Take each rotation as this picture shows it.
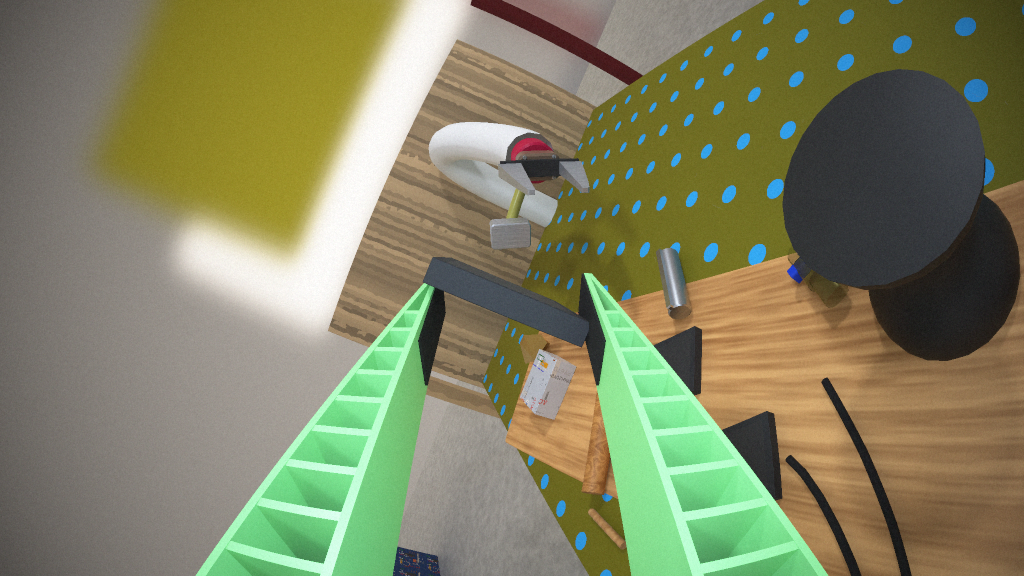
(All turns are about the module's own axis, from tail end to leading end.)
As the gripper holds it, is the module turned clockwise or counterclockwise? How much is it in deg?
23° clockwise
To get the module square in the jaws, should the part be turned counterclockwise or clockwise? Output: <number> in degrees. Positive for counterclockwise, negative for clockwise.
23
